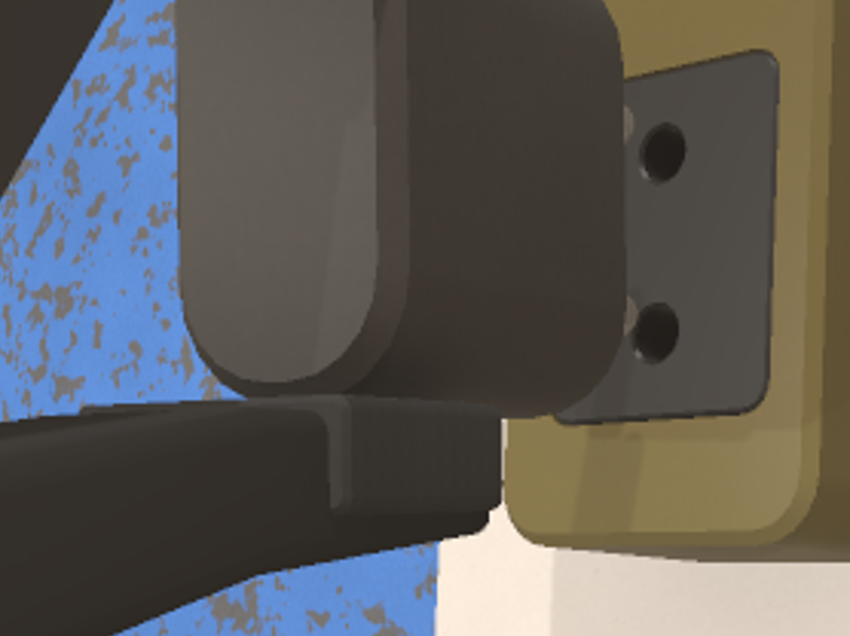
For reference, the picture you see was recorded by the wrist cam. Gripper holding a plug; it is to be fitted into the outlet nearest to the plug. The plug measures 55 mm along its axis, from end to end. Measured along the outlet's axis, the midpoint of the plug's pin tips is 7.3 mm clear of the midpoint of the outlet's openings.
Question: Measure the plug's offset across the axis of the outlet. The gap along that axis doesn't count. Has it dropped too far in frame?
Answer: No
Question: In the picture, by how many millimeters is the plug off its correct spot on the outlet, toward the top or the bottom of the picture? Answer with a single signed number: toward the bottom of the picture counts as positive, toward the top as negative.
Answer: -1.0 mm
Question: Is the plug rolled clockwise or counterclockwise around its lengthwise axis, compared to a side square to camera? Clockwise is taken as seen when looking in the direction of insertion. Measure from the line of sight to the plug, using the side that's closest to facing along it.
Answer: Counterclockwise
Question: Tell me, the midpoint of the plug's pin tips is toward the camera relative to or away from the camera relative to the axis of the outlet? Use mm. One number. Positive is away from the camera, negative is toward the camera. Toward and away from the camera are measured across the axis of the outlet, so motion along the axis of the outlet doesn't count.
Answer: -0.6
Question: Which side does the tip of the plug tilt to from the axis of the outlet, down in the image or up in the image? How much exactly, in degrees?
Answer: 1° up
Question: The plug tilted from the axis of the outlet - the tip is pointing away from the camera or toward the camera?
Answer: Away
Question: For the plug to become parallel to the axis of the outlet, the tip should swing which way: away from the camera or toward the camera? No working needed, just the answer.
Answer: Toward
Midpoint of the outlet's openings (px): [658, 243]
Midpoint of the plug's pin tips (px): [618, 220]
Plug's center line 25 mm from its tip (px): [487, 184]
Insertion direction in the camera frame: [0.64, 0.10, 0.76]
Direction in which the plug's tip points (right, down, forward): [0.44, 0.00, 0.90]
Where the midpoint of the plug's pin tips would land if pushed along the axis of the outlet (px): [665, 235]
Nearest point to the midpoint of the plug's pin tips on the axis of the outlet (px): [612, 229]
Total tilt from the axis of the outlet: 15°
